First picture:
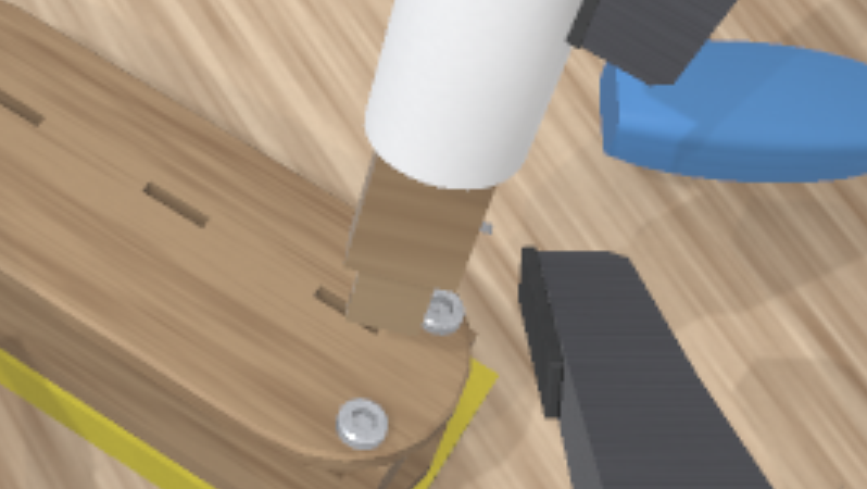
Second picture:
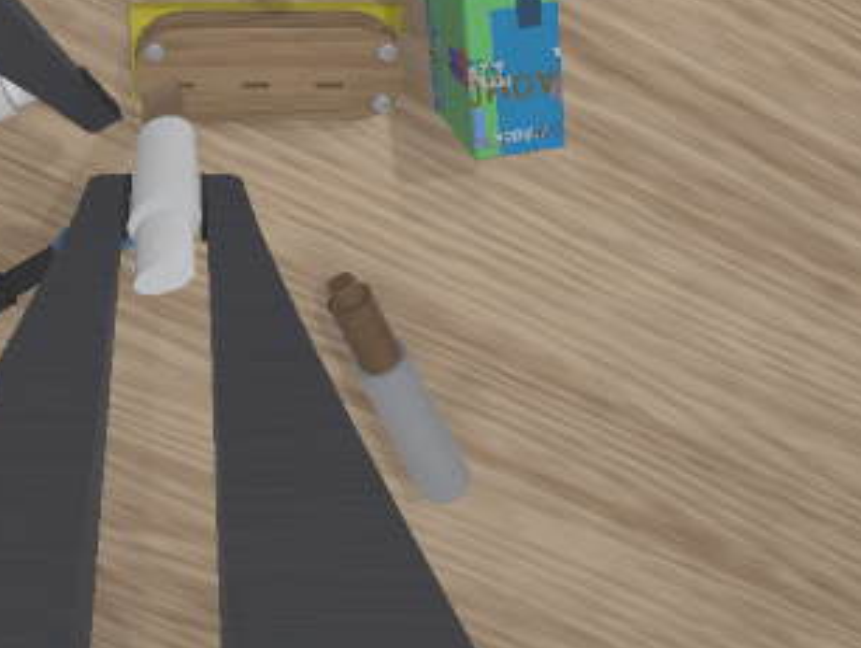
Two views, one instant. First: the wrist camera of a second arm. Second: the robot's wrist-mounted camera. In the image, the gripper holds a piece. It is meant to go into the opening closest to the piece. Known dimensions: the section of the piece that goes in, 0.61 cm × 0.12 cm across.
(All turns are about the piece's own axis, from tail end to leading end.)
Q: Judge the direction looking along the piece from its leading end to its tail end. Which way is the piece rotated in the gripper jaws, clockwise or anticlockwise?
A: clockwise
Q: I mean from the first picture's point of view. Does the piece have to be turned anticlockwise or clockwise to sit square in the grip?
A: clockwise
